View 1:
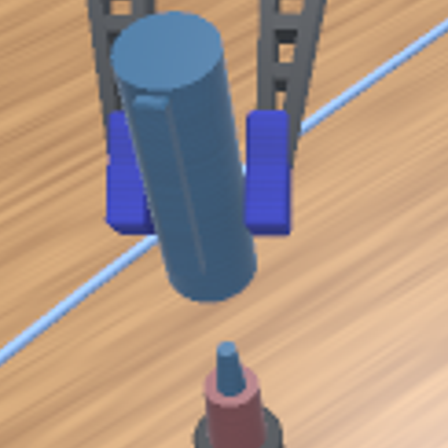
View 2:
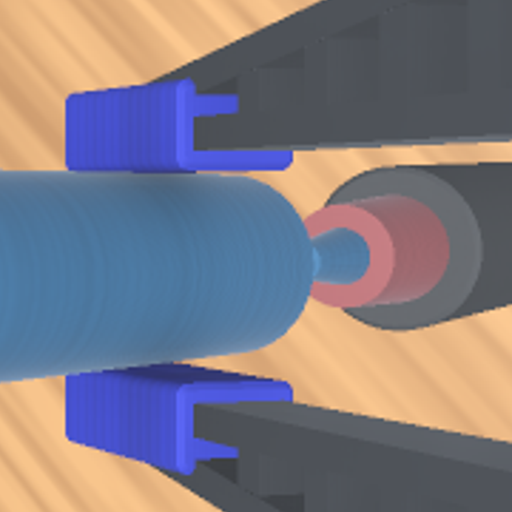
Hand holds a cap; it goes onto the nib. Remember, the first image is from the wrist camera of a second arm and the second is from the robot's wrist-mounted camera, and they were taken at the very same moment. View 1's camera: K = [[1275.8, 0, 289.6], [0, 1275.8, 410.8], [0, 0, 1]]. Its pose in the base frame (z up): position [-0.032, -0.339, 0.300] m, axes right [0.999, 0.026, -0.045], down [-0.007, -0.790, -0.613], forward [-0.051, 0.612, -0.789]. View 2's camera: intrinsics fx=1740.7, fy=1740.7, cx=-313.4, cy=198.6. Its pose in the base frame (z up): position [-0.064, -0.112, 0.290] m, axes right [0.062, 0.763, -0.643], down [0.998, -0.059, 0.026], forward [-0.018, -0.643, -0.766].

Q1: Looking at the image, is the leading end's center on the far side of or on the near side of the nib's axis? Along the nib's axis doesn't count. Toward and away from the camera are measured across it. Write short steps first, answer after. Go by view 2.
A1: View 2: leading end at [230, 263], nib at [302, 261]
View 1: leading end at [212, 267], nib at [226, 348]
Let g be the gap along the axis, d the offset away from view 2's camera, and s the offset downward in view 2
s ≈ -0.8 mm
In view 2 it looks 6.3 mm out along the axis: 0.36 g + 0.93 d + 0.01 s = 6.3
In view 1 it looks 14.9 mm out along the axis: 0.66 g - 0.75 d - 0.04 s = 14.9
Solving: g = 21.0 mm, d = -1.3 mm
Answer: Near side

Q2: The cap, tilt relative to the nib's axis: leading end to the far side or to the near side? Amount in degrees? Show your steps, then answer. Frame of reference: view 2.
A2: Leading end at [230, 263]
30 mm back along its center line: [43, 273]
If it were straight, that would be at [77, 284]
The difference has a component of 33.1 px to the far side
At about 11.24 px/mm, that's 33.1 / 11.24 = 2.9 mm
Its back end leans asin(2.9 / 30) = 6° that way, so its leading end points to the near side
Answer: 6 deg to the near side

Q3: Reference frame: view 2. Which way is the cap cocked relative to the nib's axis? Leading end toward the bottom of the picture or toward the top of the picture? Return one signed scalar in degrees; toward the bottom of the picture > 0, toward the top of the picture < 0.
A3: 2

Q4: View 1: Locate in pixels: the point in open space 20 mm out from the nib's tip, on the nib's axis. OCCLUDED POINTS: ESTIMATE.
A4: [217, 276]

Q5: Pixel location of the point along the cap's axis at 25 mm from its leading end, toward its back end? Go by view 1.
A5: [192, 172]

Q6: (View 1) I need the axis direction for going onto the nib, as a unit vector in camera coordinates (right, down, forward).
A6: [0.04, 0.61, 0.79]

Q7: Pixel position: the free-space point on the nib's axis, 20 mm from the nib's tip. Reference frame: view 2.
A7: [222, 273]

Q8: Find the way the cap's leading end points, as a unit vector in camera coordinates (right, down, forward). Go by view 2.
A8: [0.72, 0.00, 0.69]

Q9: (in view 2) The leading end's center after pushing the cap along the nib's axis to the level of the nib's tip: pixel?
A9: [314, 252]

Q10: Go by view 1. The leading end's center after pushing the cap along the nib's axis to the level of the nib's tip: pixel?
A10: [222, 343]

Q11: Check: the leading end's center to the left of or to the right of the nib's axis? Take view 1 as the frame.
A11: Left
